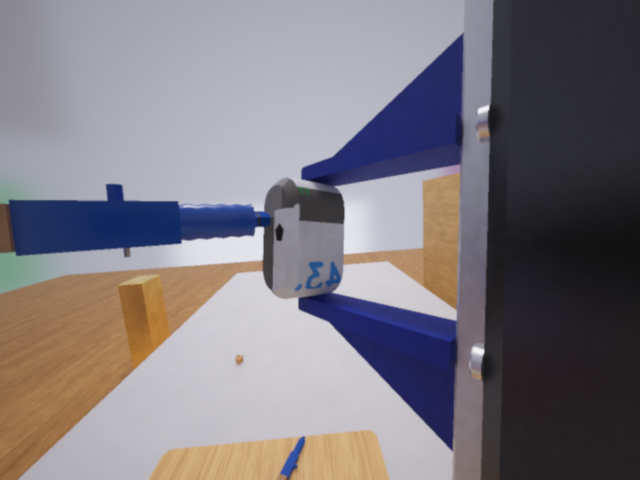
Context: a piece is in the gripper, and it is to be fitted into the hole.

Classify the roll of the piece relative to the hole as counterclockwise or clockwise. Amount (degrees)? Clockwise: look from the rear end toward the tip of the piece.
Hard to tell from this view: somewhere between 20° clockwise and 8° counterclockwise. A closer look or another angle would help.
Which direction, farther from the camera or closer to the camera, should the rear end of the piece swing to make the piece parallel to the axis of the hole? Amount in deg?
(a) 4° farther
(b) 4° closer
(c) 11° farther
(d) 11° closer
b
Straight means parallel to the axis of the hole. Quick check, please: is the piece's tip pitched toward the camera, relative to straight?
Yes
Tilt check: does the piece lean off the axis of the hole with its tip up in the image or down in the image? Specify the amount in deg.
6° up
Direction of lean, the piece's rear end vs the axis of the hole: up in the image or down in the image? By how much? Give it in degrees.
6° down
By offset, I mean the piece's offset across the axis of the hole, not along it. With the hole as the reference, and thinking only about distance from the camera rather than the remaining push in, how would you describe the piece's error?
Further from the camera than the target
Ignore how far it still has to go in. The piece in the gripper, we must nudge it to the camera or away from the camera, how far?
To the camera, 4.7 mm.
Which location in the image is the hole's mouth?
(279, 232)
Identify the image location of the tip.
(268, 219)
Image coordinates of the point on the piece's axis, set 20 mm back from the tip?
(188, 222)
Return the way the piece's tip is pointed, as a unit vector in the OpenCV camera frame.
[0.84, -0.07, 0.53]
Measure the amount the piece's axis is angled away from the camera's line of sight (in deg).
69
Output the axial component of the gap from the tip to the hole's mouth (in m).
0.0009
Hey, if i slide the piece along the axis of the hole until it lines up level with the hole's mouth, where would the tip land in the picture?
(271, 220)
